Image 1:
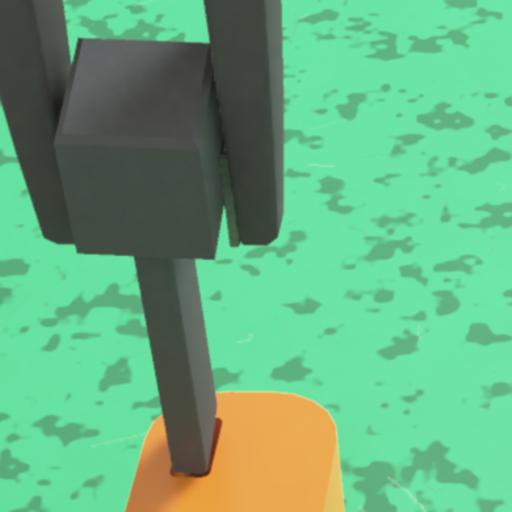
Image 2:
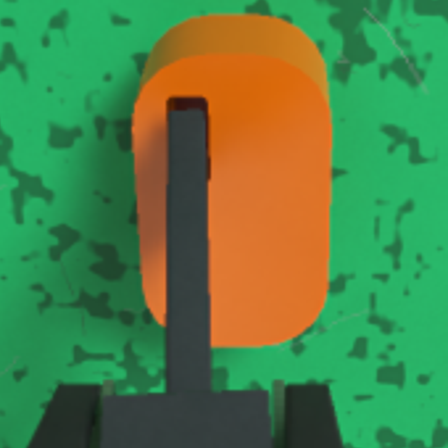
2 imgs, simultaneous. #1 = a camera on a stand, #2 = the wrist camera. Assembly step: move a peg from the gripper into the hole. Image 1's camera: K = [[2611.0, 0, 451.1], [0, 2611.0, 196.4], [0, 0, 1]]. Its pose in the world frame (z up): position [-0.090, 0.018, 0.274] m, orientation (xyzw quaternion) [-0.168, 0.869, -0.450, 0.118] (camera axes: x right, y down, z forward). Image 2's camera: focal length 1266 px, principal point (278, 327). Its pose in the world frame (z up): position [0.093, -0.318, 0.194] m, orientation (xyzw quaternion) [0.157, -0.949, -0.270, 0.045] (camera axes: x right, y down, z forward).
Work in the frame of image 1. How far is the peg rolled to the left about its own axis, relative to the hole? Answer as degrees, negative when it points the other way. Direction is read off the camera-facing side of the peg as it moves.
0.0

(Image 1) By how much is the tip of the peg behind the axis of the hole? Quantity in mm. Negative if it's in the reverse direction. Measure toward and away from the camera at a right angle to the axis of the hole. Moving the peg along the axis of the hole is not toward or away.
0.0

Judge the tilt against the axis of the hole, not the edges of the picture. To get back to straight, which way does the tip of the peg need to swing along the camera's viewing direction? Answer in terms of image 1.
Toward the camera

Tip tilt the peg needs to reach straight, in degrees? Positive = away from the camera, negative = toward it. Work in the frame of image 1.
-15.5°
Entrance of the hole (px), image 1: (196, 446)
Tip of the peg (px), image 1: (195, 436)
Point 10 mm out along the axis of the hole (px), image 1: (189, 395)
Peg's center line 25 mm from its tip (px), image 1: (178, 338)
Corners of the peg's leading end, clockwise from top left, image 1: (183, 400), (218, 401), (206, 474), (171, 472)
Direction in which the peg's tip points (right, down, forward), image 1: [0.02, 0.64, 0.77]
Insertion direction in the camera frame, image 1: [0.05, 0.82, 0.57]
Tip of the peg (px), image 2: (187, 146)
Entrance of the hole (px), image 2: (188, 141)
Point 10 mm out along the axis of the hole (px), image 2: (184, 169)
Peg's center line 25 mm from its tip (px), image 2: (188, 264)
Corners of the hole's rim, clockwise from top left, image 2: (165, 95), (208, 95), (211, 184), (169, 184)
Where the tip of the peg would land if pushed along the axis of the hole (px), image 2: (188, 141)
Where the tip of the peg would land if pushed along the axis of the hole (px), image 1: (196, 446)

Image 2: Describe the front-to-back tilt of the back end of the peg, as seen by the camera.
Leaning away from the camera

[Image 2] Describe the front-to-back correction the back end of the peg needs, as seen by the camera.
Leaning toward the camera
